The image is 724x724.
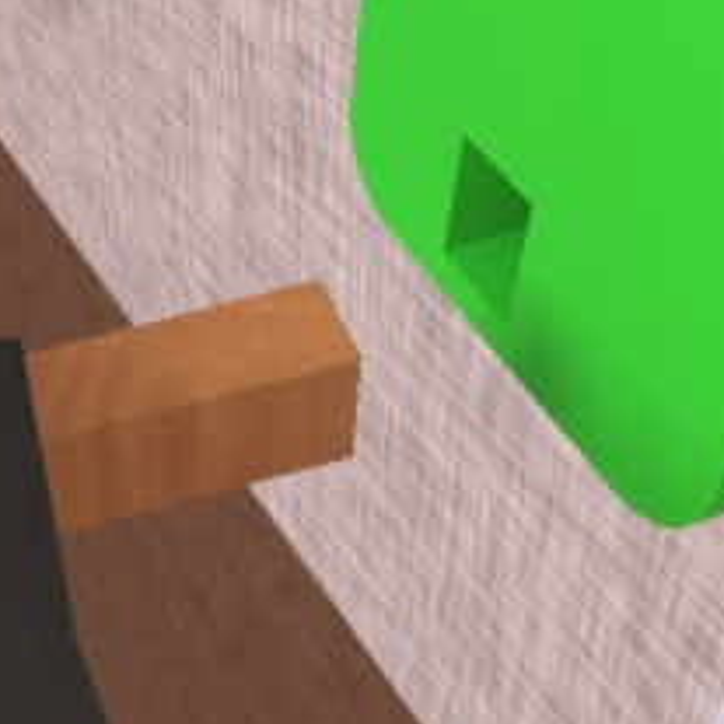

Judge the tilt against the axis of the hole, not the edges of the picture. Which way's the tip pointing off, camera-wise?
Toward the camera.

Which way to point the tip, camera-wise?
Away from the camera.

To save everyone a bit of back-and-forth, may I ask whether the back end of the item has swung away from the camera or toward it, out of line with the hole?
Away

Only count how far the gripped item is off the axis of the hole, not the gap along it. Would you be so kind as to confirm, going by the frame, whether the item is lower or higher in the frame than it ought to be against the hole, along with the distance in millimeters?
Lower, 8.5 mm

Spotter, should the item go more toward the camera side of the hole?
No

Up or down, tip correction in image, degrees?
Up 4°
